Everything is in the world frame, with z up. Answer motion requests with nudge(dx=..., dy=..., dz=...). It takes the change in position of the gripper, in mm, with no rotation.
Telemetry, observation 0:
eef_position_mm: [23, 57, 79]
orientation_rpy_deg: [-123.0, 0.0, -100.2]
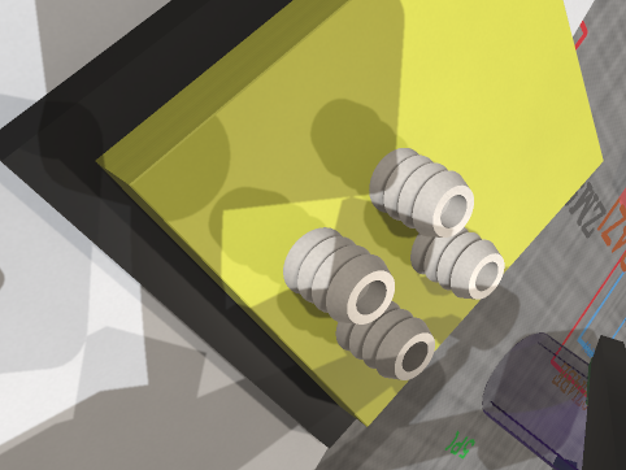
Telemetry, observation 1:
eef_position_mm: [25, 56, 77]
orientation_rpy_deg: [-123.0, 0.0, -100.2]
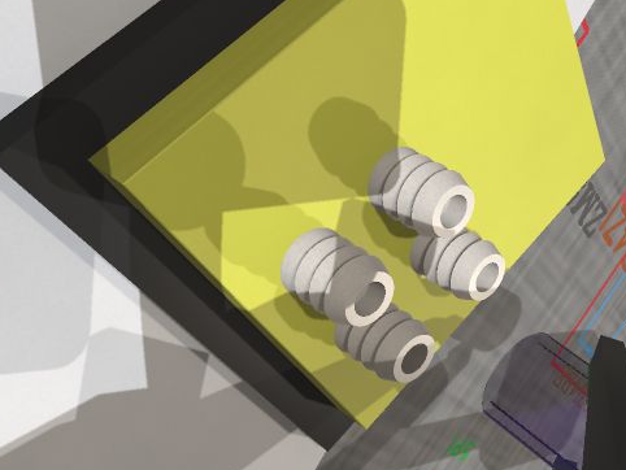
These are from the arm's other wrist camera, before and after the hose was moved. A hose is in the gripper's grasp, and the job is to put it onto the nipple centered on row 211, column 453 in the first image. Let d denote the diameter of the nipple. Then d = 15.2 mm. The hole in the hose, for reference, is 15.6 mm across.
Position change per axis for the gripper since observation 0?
[2, -1, -2]
